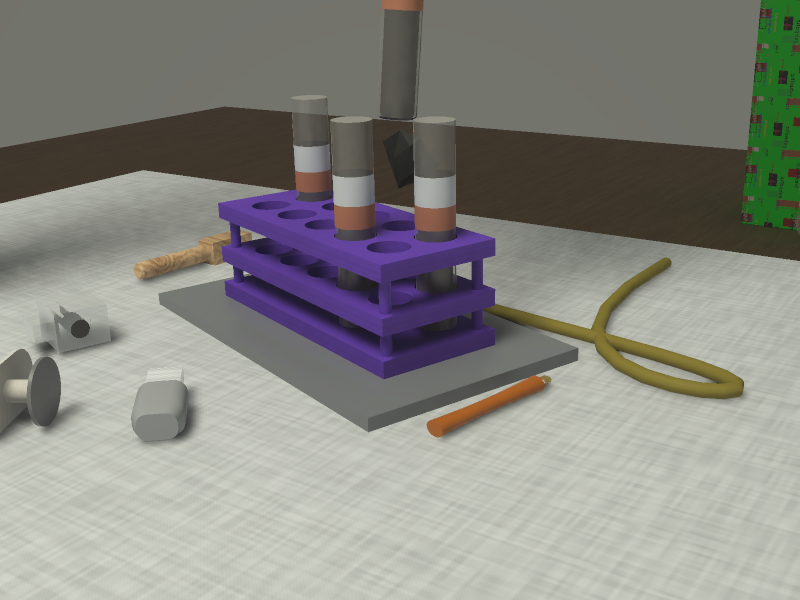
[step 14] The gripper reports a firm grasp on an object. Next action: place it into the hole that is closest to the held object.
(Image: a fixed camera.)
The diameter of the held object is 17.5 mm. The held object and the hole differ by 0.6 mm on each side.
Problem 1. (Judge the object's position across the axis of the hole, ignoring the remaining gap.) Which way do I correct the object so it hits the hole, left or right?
right

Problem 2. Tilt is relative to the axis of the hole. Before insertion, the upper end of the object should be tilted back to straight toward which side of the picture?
Left

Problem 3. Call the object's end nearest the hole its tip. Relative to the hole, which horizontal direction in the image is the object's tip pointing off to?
Left

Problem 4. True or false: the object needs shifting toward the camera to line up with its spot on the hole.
True

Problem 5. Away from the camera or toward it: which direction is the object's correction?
Toward the camera.
